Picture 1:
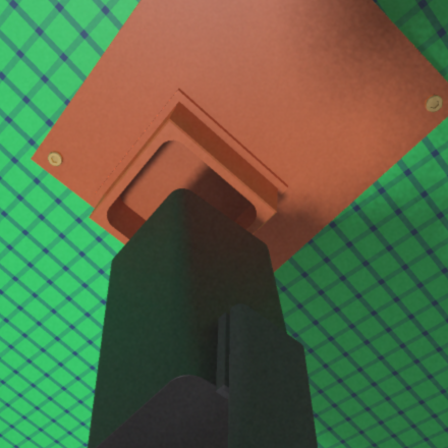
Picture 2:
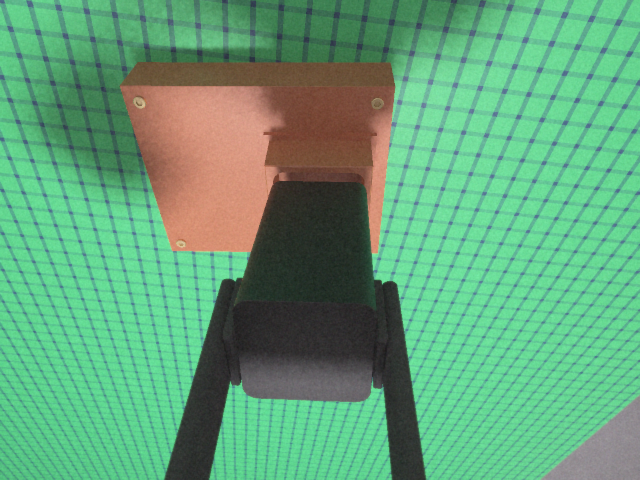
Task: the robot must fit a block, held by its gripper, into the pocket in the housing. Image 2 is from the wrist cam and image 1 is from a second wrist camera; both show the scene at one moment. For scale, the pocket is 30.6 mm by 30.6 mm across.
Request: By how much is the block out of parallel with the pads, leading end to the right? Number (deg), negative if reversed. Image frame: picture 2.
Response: 1

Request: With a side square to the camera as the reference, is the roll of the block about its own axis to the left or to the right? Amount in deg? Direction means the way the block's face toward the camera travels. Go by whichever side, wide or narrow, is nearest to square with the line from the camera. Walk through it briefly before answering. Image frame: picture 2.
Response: Across its leading end, its midline runs from [272, 222] to [364, 224]
Square to the camera, that would run from [272, 218] to [364, 228]
So it's rolled about 5° to the left
Final answer: left, 5°

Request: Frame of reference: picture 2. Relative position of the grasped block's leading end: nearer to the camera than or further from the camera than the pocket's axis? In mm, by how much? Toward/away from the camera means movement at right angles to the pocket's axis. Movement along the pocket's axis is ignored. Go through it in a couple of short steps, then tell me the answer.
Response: Picture 2: leading end at [318, 223], pocket at [319, 208]
Picture 1: leading end at [189, 258], pocket at [180, 215]
Let g be the gap along the axis, d the offset away from picture 2's camera, and s the offset to the right in picture 2
s ≈ 0.1 mm
In picture 2 it looks 4.7 mm out along the axis: 0.63 g + 0.77 d = 4.7
In picture 1 it looks 5.6 mm across the axis (right is positive): -0.92 d - 0.4 s = 5.6
Solving: g = 15.0 mm, d = -6.1 mm
Final answer: nearer, 6.1 mm

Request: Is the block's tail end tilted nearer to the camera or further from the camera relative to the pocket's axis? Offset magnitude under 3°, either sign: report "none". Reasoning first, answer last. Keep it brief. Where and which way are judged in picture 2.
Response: Leading end at [318, 223]
50 mm back along its center line: [307, 333]
If it were straight, that would be at [312, 360]
The difference has a component of 23.6 px nearer to the camera
At about 2.45 px/mm, that's 23.6 / 2.45 = 9.6 mm
Its tail end leans asin(9.6 / 50) = 11° that way, so its leading end points further from the camera
Final answer: nearer

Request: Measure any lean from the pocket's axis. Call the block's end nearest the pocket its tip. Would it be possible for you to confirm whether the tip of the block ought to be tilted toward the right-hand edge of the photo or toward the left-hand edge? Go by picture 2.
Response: It ought to be tilted toward the left-hand edge.

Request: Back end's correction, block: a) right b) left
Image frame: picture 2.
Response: a

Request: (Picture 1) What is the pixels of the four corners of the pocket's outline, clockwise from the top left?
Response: [170, 133], [263, 212], [189, 285], [100, 217]

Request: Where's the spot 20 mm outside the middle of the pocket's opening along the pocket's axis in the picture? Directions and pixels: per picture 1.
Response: [167, 251]

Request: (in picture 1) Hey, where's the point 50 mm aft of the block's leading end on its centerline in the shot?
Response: [196, 420]

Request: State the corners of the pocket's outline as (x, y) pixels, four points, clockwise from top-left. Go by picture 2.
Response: [272, 172], [365, 173], [360, 241], [278, 240]

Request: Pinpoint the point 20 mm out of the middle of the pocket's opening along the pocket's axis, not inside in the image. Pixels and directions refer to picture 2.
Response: [317, 248]

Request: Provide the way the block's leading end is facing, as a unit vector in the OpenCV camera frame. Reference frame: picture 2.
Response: [0.05, -0.53, 0.85]

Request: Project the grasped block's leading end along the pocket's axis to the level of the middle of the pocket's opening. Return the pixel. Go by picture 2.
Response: [320, 194]

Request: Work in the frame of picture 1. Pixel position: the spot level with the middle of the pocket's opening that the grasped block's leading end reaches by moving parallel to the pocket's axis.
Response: [197, 230]
